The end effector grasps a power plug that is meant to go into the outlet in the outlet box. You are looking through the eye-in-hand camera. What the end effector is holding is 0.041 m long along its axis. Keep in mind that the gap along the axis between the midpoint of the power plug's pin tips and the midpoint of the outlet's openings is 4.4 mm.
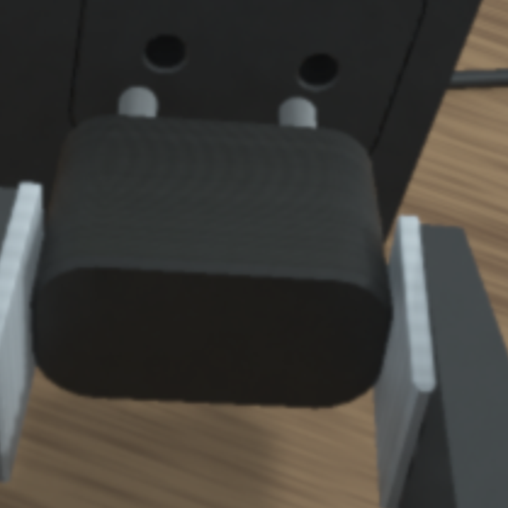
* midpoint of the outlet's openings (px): (243, 63)
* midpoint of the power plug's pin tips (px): (217, 106)
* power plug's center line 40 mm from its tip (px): (211, 336)
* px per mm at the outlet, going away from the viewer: 6.7
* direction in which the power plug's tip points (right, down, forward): [-0.02, -0.62, 0.78]
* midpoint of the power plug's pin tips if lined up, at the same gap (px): (246, 85)
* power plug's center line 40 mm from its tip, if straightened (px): (244, 367)

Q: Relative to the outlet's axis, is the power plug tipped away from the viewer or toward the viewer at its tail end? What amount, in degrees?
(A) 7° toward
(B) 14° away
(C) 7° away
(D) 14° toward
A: A

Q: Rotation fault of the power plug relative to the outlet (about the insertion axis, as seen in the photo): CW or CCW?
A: CCW

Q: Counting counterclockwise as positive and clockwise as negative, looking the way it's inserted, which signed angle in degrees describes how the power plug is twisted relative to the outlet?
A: 7°

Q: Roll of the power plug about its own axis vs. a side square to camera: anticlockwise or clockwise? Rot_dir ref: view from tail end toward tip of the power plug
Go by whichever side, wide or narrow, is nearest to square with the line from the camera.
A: clockwise

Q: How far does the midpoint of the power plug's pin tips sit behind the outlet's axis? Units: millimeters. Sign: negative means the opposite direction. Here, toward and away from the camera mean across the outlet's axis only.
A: 2.6

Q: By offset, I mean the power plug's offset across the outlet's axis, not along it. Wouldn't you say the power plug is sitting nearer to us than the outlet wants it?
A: No

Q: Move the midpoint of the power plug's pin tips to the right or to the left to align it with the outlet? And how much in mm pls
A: right, 3.7 mm

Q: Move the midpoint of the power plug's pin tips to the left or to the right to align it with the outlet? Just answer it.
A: right

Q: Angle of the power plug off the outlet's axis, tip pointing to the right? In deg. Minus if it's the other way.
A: 4

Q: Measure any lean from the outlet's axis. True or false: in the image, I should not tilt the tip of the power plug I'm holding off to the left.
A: False
